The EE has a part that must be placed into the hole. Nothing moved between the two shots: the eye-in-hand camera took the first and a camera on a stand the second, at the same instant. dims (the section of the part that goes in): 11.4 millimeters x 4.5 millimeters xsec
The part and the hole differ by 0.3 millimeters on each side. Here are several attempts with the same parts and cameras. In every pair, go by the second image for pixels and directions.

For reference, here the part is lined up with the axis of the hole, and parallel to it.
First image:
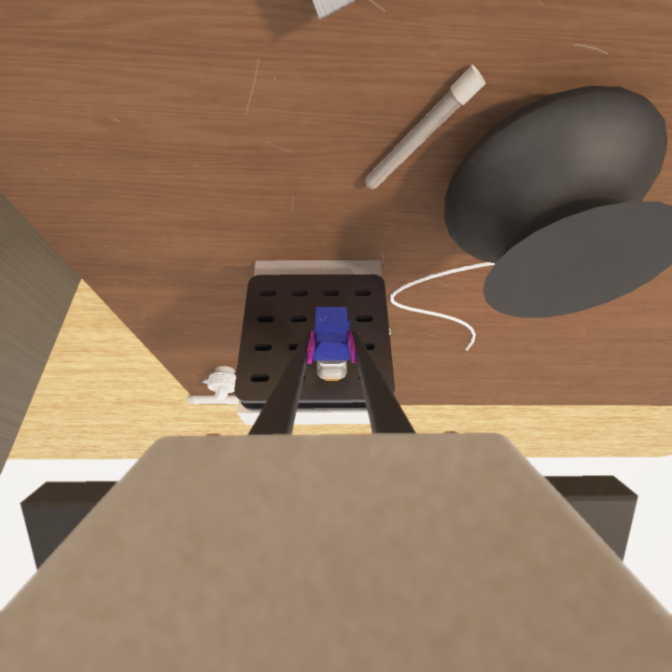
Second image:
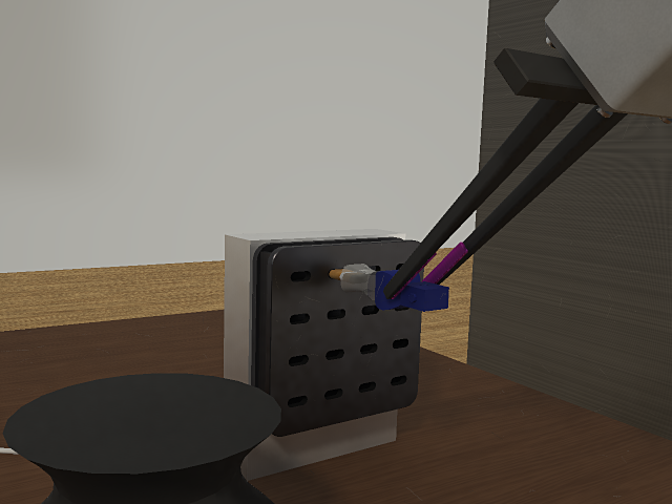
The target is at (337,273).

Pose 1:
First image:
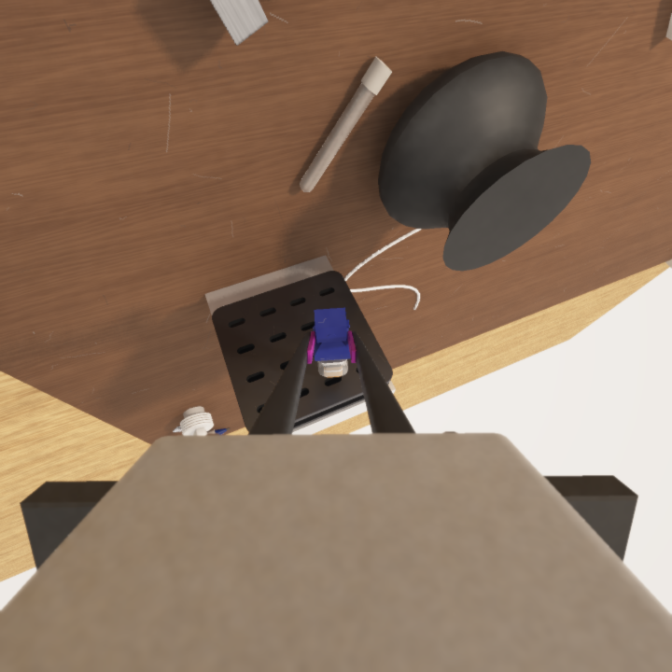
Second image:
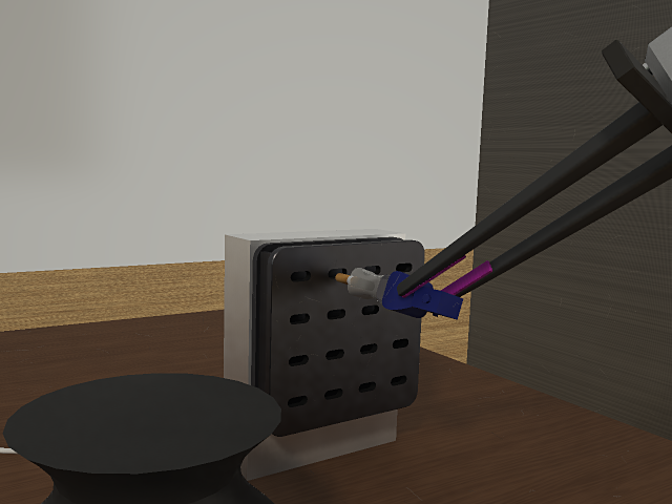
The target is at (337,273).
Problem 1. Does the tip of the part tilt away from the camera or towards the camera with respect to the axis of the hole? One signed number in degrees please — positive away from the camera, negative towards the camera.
-2
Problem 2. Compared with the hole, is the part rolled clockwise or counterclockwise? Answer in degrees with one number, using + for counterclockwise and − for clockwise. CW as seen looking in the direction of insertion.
-19
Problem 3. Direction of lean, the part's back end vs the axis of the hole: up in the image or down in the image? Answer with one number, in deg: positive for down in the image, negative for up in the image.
-1
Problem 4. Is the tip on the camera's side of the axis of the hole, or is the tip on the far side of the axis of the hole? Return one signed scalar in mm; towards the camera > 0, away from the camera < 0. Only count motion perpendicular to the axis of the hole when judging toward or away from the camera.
0
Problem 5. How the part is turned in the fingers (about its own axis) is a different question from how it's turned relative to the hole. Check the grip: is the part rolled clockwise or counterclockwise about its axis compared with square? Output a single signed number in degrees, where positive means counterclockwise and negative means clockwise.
3
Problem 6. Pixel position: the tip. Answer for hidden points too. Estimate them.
(343,278)
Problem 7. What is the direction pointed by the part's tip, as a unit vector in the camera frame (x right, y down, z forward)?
[-0.60, -0.13, 0.79]
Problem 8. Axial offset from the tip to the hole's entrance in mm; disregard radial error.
7 mm

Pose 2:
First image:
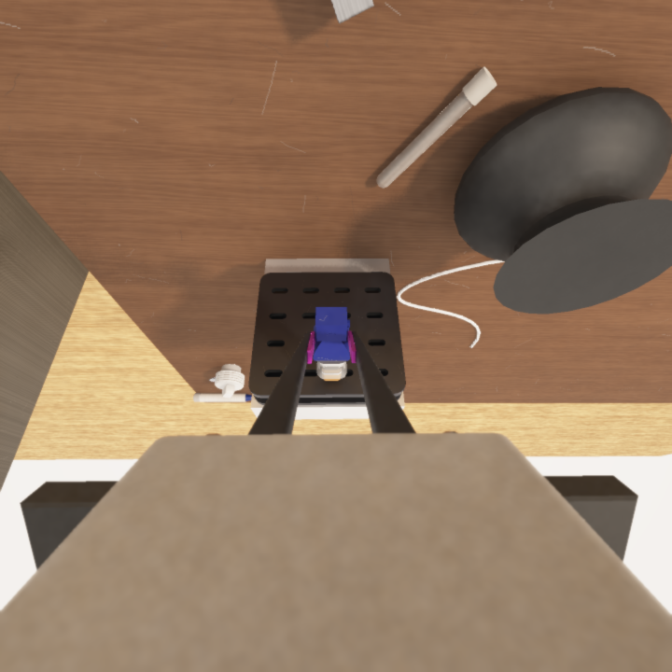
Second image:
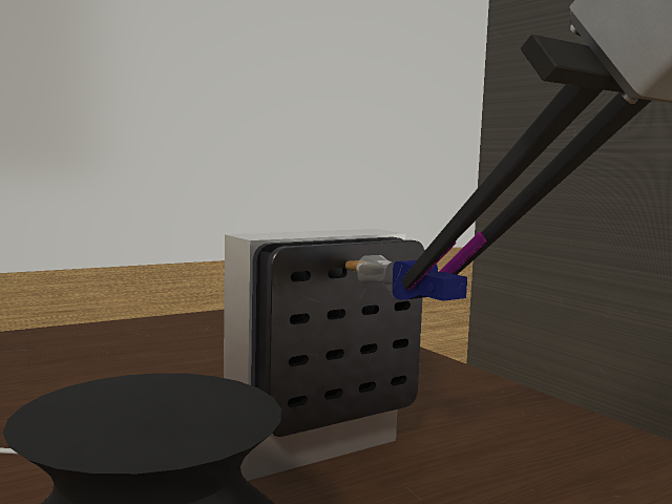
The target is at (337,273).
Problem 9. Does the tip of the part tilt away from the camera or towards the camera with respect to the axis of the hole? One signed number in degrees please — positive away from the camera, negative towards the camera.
0
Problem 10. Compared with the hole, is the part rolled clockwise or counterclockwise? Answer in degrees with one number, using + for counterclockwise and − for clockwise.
0
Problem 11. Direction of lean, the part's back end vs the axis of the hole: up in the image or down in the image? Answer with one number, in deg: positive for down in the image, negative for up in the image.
0
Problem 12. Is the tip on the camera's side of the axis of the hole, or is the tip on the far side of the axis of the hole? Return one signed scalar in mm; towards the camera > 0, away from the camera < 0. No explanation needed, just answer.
-6
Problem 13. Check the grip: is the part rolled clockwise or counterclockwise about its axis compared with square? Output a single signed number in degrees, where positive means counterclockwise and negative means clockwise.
0
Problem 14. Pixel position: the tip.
(353,264)
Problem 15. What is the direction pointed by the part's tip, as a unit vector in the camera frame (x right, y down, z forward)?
[-0.57, -0.14, 0.81]
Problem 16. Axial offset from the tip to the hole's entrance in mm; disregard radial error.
3 mm

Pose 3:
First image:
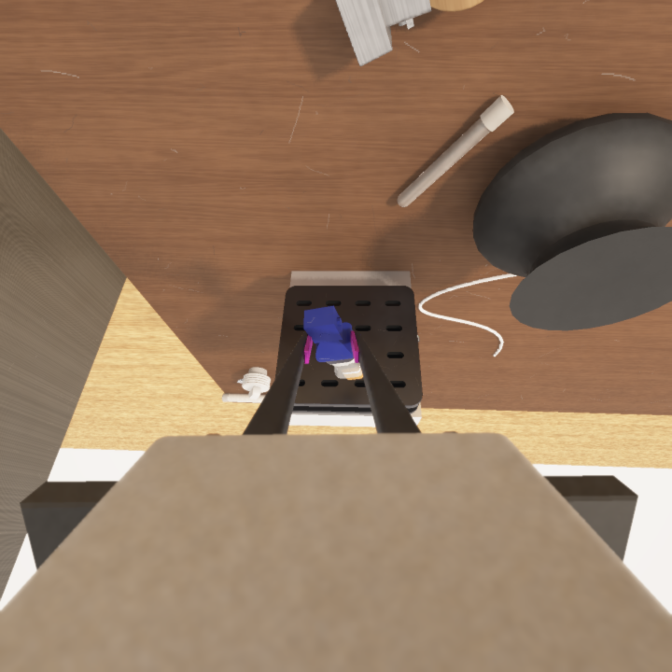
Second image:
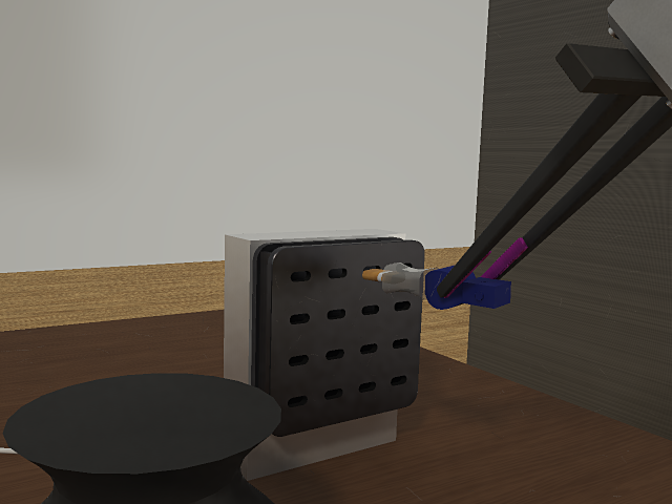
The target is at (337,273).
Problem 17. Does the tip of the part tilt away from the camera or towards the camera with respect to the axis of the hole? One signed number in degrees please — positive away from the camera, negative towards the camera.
-12
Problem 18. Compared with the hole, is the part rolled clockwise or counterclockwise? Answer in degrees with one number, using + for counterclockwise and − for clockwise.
3
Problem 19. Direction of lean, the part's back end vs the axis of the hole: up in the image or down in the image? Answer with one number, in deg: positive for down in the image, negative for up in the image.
-4
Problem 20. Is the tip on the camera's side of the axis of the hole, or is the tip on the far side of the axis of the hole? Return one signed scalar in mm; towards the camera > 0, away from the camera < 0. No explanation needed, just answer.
-5
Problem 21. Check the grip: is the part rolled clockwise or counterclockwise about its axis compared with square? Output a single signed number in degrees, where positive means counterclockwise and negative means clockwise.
0
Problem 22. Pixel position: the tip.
(369,273)
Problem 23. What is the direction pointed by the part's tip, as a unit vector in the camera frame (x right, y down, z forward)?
[-0.74, -0.11, 0.67]
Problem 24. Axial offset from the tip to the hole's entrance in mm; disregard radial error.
19 mm

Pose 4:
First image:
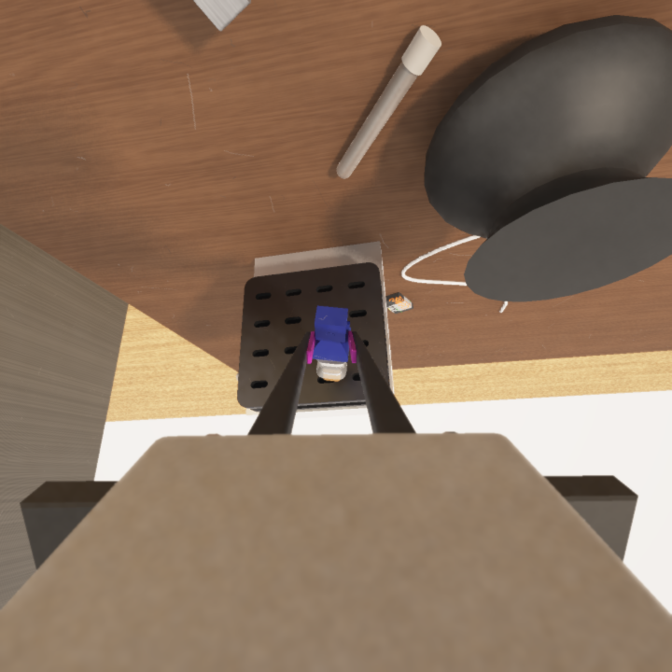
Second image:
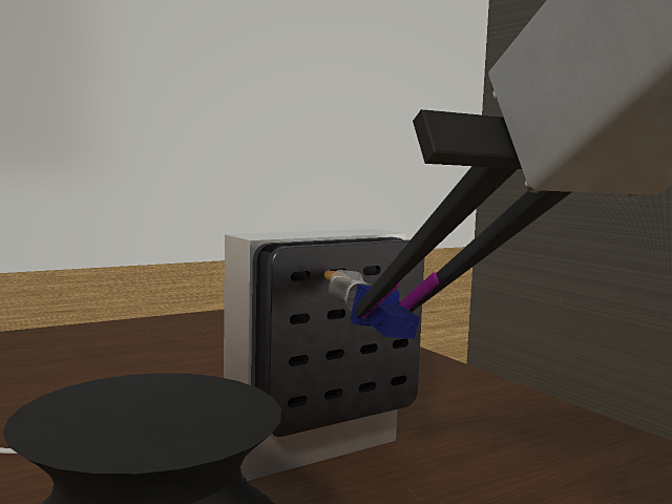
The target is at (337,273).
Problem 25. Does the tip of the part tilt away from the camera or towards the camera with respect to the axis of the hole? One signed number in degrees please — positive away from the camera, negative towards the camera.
9
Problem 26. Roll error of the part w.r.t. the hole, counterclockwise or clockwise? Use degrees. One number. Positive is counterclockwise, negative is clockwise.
-7
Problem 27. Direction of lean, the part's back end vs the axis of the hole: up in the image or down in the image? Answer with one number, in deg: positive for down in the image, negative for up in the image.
11
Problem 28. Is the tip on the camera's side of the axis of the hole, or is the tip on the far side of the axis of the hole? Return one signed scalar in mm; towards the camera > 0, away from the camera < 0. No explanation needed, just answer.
4
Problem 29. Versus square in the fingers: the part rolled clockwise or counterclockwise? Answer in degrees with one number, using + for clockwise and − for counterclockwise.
7
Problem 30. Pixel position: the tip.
(333,275)
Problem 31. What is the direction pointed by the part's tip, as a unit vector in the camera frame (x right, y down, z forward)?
[-0.39, -0.28, 0.88]
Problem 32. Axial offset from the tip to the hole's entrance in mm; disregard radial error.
2 mm
